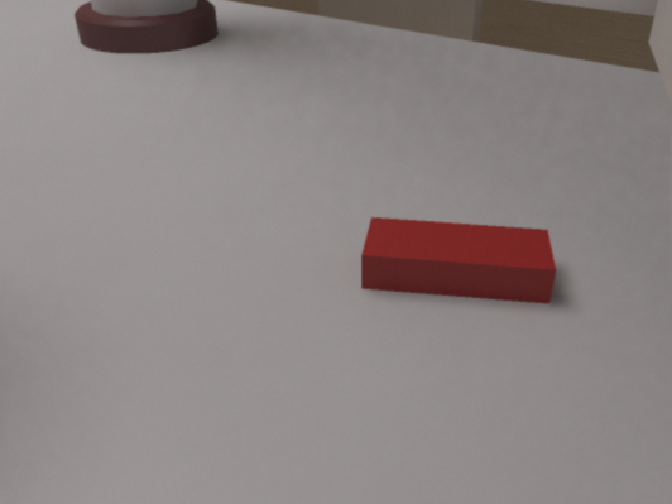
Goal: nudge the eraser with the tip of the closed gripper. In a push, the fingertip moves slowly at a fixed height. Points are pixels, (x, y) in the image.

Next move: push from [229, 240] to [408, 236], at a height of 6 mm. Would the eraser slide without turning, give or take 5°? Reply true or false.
false
